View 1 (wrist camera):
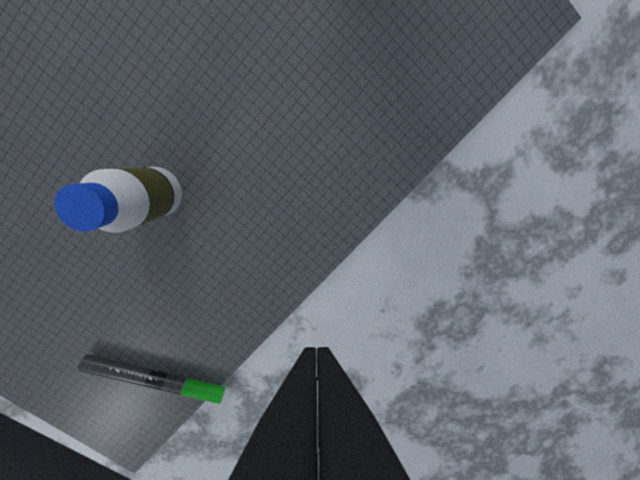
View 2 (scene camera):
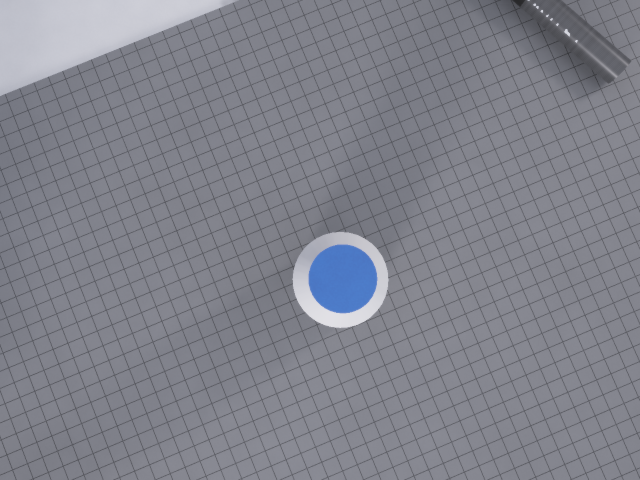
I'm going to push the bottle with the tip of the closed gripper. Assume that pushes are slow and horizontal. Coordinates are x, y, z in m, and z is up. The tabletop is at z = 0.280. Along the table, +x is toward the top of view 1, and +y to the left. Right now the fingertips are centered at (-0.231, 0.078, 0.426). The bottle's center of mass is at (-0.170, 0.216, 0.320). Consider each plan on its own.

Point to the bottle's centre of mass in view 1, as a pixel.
(130, 197)

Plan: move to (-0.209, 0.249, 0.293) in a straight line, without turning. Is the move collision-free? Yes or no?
Yes

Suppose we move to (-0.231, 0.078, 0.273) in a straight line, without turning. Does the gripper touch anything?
Yes

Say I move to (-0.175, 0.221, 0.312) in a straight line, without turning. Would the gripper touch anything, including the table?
Yes

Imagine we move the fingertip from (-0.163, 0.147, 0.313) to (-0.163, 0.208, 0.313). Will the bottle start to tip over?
No
